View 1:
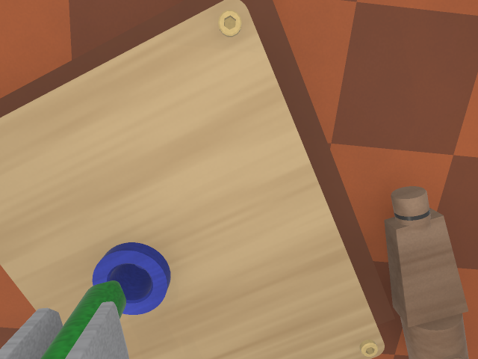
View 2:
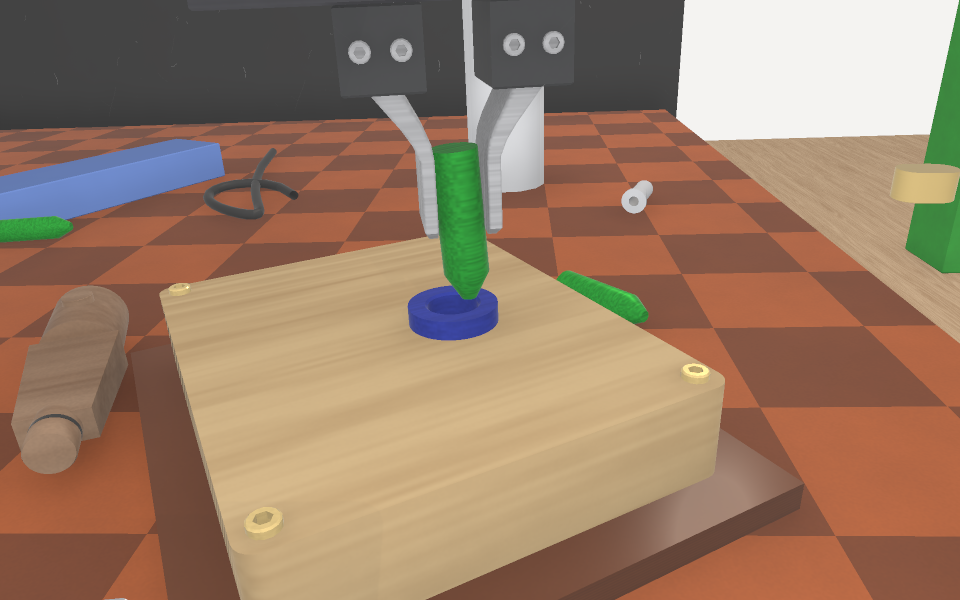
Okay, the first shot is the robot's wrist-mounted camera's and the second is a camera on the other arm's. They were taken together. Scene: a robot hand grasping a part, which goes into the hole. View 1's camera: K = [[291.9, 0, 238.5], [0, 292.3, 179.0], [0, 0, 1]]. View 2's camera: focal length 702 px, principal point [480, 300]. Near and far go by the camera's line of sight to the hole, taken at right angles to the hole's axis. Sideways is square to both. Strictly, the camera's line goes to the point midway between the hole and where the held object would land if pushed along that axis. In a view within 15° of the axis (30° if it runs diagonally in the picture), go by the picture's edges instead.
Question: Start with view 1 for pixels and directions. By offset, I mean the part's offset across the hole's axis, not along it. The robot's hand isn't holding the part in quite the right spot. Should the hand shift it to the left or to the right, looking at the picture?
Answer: It should shift it to the right.

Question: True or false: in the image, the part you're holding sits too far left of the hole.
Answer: True

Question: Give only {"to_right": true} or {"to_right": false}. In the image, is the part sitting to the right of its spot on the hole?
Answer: {"to_right": false}

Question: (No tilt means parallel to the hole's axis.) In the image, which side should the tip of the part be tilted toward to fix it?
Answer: Right

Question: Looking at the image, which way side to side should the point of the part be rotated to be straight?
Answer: Right

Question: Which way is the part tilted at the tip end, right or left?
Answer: Left
